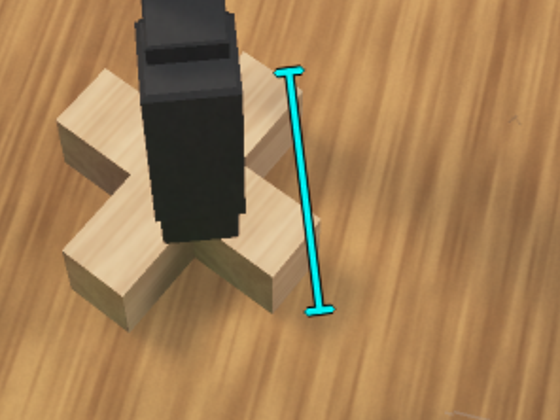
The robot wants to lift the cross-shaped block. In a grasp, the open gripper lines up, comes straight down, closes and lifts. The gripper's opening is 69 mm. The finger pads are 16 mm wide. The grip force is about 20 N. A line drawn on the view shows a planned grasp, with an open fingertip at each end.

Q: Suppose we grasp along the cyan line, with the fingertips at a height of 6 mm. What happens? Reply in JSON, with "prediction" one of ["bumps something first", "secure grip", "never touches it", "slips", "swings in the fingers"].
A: {"prediction": "slips"}
